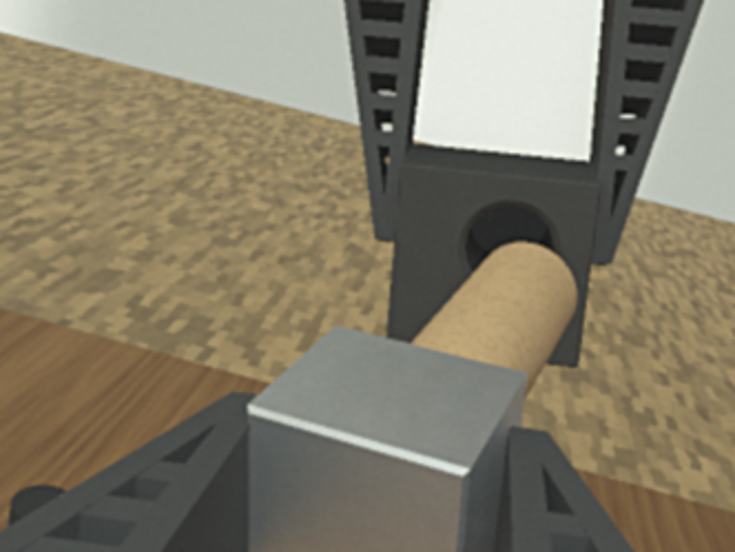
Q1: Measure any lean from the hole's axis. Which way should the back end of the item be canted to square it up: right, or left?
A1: It should be canted right.
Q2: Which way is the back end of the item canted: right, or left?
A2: It's canted left.
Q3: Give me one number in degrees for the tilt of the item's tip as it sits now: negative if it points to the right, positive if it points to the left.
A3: -17°
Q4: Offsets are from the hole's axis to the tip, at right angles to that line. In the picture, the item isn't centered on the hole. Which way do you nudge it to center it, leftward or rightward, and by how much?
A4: Leftward, 3 mm
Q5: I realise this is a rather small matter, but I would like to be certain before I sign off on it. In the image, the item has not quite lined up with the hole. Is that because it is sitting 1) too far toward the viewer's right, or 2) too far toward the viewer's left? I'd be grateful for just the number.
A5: 1
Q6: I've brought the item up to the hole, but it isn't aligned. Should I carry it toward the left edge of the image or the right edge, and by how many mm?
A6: The left edge, 3 mm
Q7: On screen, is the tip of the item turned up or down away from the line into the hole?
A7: up
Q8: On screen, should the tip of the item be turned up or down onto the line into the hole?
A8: down
